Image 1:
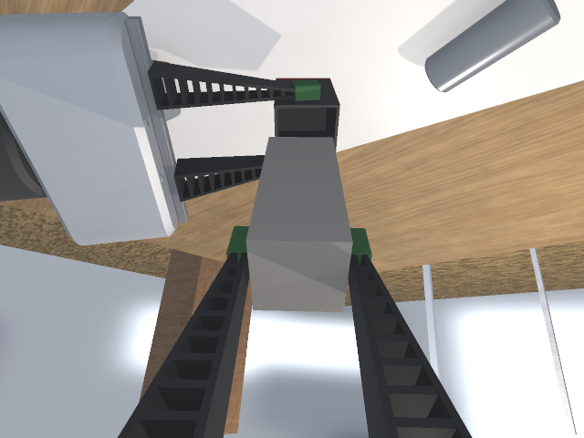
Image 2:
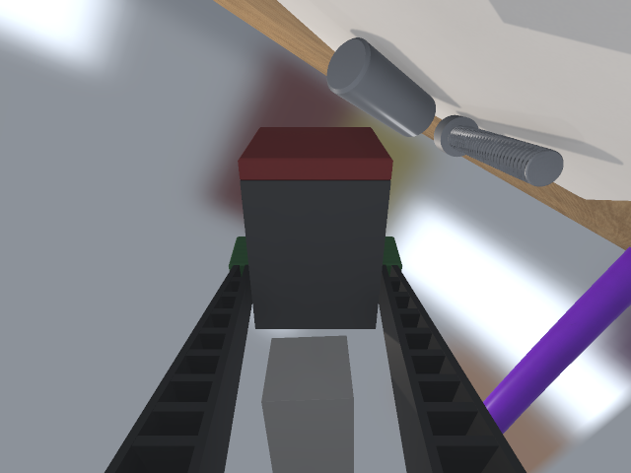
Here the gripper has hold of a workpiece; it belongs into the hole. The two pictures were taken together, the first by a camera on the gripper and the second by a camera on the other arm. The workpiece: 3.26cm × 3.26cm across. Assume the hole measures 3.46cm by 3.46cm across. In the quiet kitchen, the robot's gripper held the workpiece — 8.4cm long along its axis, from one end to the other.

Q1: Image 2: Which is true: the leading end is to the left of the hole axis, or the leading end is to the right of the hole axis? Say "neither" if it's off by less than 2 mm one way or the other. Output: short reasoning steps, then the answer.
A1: Leading end at (308, 365), hole at (315, 292)
Gap along the axis ≈ 31.8 mm
Pushed straight in, it lands at (307, 300)
Its miss has a component of 8.1 px left
Scale that way ≈ 2.8 px/mm
Offset = 8.1 / 2.8 = 2.9 mm
=> Left
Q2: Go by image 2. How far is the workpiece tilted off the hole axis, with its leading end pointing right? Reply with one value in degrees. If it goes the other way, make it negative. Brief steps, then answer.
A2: Leading end at (308, 365)
50 mm back along its center line: (314, 447)
If it were straight, that would be at (309, 442)
The difference has a component of 5.2 px right
At about 2.2 px/mm, that's 5.2 / 2.2 = 2.4 mm
Its tail end leans asin(2.4 / 50) = 3° that way, so its leading end points left
=> -3
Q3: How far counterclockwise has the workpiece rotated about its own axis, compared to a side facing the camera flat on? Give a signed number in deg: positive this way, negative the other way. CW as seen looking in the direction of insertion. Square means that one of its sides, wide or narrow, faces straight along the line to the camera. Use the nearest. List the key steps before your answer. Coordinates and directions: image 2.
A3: Across its leading end, its midline runs from (266, 366) to (349, 363)
Square to the camera, that would run from (266, 368) to (349, 361)
So it's rolled about 4° counterclockwise
=> 4
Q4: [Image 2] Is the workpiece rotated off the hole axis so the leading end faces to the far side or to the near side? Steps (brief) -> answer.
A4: Leading end at (308, 365)
50 mm back along its center line: (314, 447)
If it were straight, that would be at (309, 442)
The difference has a component of 4.9 px to the near side
At about 2.16 px/mm, that's 4.9 / 2.16 = 2.3 mm
Its tail end leans asin(2.3 / 50) = 3° that way, so its leading end points to the far side
=> Far side
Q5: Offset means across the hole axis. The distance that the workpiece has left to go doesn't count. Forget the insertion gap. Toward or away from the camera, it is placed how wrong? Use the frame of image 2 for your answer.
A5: Too much toward the camera
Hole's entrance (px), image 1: (306, 136)
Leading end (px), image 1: (300, 166)
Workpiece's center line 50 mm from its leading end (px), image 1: (299, 220)
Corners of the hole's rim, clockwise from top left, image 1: (276, 108), (336, 107), (332, 161), (278, 161)
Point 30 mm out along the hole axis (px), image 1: (309, 159)
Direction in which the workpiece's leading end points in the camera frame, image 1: [0.03, -0.58, 0.81]
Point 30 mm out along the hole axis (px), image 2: (315, 352)
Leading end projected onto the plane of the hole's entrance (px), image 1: (298, 140)
